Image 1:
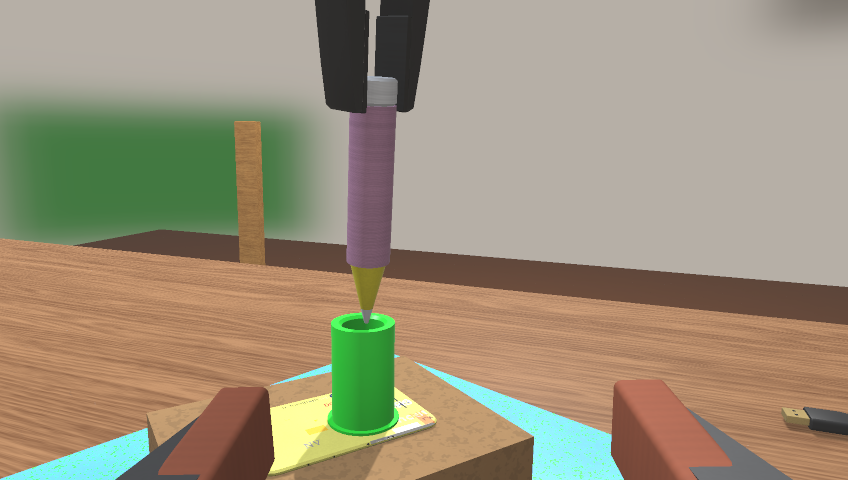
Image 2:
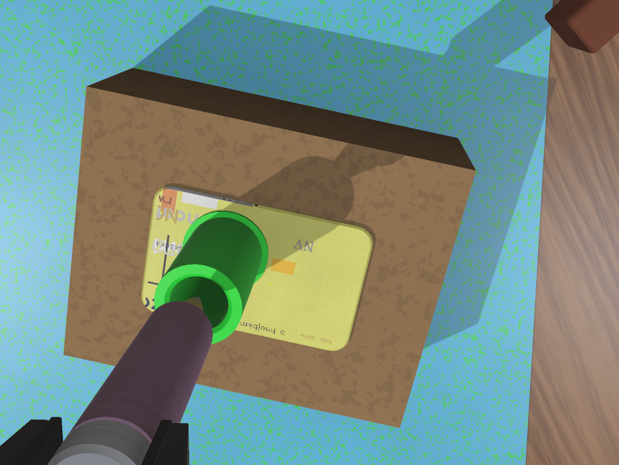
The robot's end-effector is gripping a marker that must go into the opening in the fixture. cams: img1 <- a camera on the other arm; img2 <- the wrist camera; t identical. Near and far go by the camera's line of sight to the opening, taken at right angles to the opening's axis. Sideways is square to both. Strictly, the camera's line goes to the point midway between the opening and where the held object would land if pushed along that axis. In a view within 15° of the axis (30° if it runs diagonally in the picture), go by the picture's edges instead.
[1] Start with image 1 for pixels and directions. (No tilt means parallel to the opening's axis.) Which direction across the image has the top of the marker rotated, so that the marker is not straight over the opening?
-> Right
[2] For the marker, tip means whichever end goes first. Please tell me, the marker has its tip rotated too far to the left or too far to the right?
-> Too far to the left.
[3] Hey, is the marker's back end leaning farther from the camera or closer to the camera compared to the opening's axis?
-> closer
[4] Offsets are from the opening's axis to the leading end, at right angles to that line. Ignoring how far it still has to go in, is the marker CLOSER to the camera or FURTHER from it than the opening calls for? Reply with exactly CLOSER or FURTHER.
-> CLOSER
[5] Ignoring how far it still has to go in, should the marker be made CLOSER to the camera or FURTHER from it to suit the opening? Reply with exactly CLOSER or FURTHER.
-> FURTHER
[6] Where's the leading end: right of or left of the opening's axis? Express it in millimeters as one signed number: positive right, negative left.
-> 1.3
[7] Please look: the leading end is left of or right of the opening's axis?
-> right
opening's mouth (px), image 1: [363, 322]
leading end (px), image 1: [366, 322]
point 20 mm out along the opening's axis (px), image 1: [363, 273]
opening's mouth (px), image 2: [197, 305]
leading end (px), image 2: [197, 299]
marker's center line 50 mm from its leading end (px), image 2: [158, 372]
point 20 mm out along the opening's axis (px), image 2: [180, 339]
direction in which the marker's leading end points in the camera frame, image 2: [0.01, -0.22, 0.97]
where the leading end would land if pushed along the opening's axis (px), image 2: [197, 299]
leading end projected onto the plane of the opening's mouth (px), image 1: [366, 323]
